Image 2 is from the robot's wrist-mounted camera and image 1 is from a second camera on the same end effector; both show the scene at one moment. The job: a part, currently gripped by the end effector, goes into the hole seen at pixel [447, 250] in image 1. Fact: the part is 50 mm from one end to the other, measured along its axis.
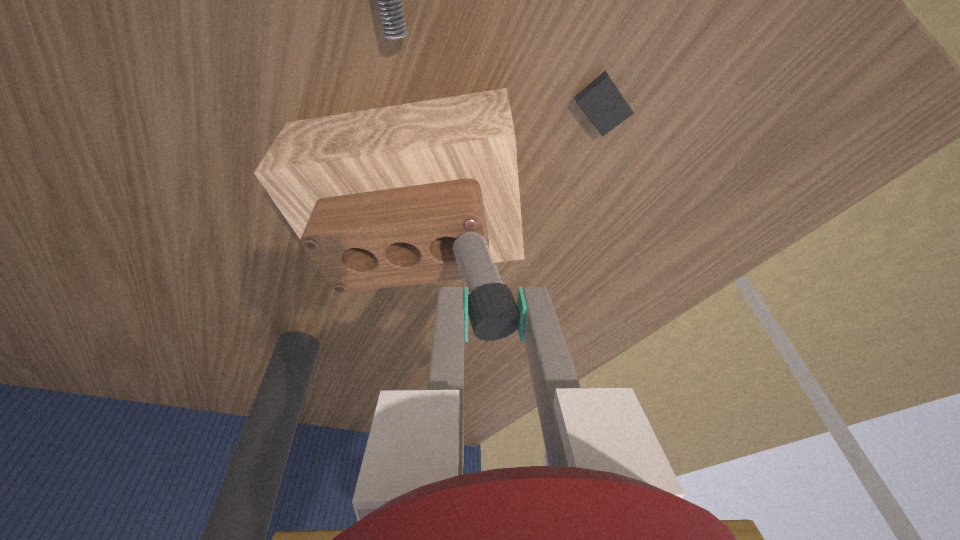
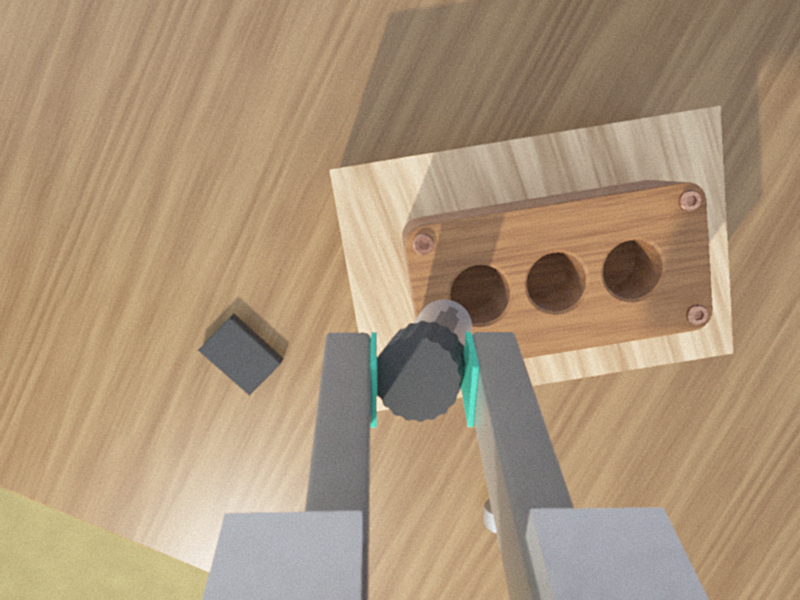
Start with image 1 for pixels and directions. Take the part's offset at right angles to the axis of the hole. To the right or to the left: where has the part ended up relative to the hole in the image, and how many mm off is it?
To the right, 10.7 mm
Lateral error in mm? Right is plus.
10.7 mm
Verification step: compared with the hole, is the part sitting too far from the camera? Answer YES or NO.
NO
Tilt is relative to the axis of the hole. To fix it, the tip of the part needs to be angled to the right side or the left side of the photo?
It needs to be angled to the right side.
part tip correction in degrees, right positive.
13
